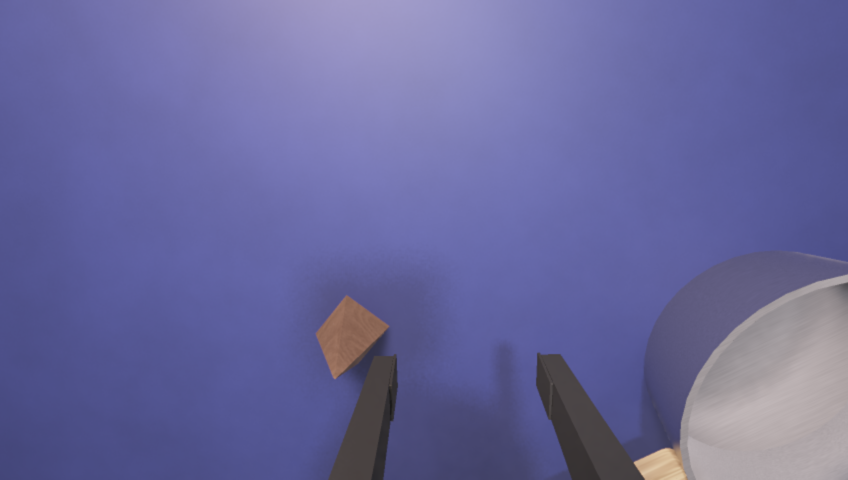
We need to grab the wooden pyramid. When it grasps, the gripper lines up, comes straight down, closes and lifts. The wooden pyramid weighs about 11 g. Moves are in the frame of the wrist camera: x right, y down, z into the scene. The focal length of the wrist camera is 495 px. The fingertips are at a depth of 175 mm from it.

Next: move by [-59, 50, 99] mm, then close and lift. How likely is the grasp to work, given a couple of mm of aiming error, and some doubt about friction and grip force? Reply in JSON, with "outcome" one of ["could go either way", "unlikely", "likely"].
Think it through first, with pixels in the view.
Open fingertips: [299, 413] and [387, 412]
Their height above the table: 27 mm
Way in: clear.
Between the pads: nothing. They close 20 mm to the side of it.
Answer: {"outcome": "unlikely"}

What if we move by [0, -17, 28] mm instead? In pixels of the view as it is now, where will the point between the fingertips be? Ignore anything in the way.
[460, 311]

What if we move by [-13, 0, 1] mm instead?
[428, 369]
